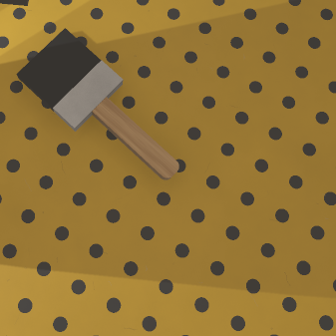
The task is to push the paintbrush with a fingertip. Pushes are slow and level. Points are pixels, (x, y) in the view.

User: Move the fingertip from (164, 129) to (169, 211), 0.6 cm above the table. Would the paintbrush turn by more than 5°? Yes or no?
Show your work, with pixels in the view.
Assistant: In the view, it goes mostly down.
The center of mass is at (91, 98).
The push's line passes right of the center of mass.
Pushing down, right of the center of mass, turns it clockwise.
Answer: Yes
